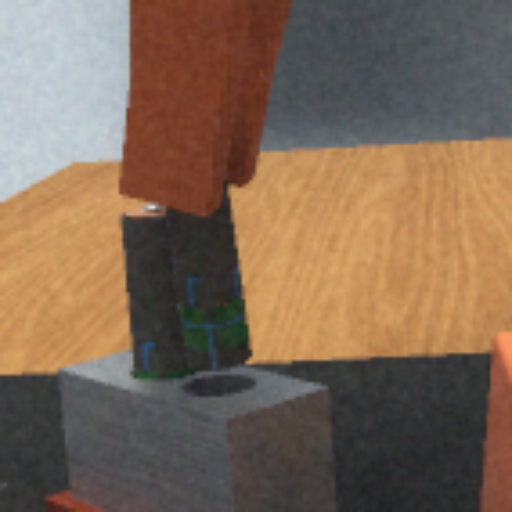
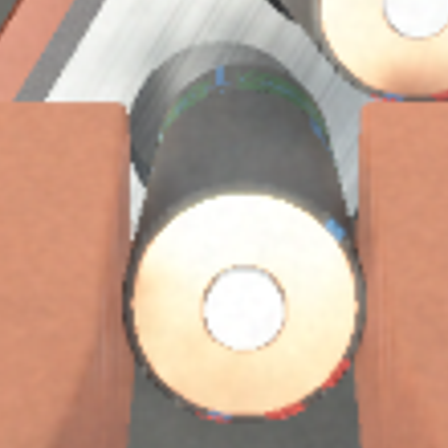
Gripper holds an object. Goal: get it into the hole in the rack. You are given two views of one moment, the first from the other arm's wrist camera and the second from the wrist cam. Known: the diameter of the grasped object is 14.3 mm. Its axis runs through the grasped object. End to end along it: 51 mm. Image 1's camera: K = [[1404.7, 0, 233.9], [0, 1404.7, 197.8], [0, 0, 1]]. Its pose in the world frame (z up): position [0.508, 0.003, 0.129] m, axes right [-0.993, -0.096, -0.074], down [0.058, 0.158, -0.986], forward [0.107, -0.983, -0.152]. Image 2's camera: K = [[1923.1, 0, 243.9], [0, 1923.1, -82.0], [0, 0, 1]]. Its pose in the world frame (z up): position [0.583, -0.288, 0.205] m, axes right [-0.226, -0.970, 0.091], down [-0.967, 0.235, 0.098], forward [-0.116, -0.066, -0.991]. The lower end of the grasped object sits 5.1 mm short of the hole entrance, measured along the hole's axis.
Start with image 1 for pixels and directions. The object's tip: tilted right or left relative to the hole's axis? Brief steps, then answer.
Tip at (220, 360)
30 mm back along its center line: (200, 229)
If it were straight, that would be at (209, 226)
The difference has a component of 8.9 px left
At about 4.65 px/mm, that's 8.9 / 4.65 = 1.9 mm
Its back end leans asin(1.9 / 30) = 4° that way, so its tip points right
Answer: Right
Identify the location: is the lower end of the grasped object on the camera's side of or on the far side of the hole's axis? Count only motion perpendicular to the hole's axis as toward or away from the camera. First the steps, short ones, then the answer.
Image 1: tip at (220, 360), hole at (219, 385)
Image 2: tip at (244, 147), hole at (220, 133)
Let g be the gap along the axis, d the offset away from image 1's camera, and s the offset to the right in image 1
s ≈ 0.6 mm
In image 1 it looks 5.3 mm out along the axis: 0.96 g + 0.28 d = 5.3
In image 2 it looks 1.5 mm across the axis (right is positive): 1.0 d = 1.5
Solving: g = 5.1 mm, d = 1.5 mm
Answer: Far side
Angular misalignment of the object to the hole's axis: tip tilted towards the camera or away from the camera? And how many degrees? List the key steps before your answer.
If it were straight, the object would be seen about 75° from end-on
It's seen about 71° from end-on
Its back end leans 75 - 71 = 4° towards the camera, so its tip points away from the camera
Answer: 4 degrees away
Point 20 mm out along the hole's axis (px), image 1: (212, 296)
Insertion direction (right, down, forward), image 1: [0.07, 0.99, 0.15]
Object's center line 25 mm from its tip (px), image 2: (244, 211)
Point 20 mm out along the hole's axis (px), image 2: (241, 188)
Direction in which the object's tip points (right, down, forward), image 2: [0.00, -0.06, 1.00]
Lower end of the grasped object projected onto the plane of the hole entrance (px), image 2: (238, 134)
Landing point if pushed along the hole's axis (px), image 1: (221, 383)
